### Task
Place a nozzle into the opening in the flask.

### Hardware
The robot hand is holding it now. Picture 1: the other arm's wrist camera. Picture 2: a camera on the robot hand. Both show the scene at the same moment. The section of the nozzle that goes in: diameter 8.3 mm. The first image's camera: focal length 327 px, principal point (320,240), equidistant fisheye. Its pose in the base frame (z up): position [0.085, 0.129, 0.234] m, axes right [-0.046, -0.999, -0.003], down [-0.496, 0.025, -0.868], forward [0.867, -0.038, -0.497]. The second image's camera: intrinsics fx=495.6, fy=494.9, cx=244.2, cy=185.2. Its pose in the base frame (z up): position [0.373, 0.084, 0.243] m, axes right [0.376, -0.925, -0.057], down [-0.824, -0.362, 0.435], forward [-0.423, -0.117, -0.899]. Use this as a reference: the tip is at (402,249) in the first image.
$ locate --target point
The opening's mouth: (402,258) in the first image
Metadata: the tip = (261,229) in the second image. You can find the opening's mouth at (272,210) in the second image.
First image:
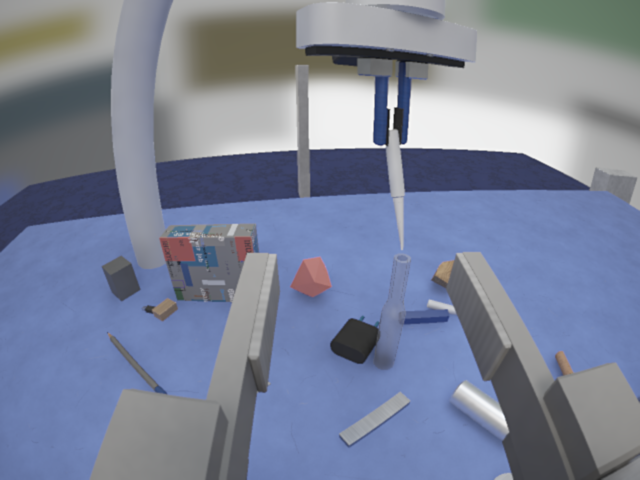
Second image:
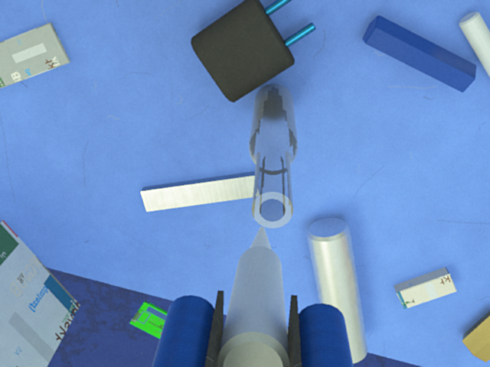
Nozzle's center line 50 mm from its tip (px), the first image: (396,186)
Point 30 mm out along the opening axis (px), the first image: (407,225)
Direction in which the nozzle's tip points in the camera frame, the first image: [0.13, 0.97, 0.22]
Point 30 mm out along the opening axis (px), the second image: (271,260)
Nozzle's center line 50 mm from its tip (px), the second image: (258,277)
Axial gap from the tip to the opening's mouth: 9.7 mm
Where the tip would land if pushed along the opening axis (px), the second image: (262,214)
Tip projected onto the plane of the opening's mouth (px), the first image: (400,260)
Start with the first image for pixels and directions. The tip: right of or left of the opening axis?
Left
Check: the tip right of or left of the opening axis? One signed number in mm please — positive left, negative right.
1.3
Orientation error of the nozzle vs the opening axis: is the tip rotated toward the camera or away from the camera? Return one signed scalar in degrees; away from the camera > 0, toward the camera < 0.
-14
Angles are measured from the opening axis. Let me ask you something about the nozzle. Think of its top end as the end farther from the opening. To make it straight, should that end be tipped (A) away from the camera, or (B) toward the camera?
B
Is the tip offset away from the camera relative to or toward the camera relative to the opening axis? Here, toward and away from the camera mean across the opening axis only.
Toward
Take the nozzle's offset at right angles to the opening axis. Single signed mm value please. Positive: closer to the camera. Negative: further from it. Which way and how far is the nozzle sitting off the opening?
3.5
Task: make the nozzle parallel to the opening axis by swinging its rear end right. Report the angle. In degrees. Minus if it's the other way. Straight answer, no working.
12
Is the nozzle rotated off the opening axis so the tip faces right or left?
Right
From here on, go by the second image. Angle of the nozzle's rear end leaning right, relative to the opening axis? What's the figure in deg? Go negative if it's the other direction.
0
